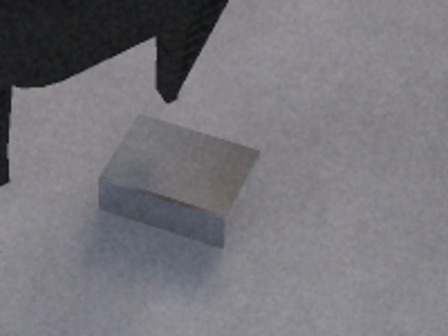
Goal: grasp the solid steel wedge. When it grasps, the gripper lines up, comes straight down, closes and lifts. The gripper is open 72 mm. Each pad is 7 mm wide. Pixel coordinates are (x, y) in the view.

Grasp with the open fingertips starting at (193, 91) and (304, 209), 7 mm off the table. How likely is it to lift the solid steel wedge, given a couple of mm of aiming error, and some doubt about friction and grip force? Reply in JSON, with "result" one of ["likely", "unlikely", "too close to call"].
{"result": "unlikely"}
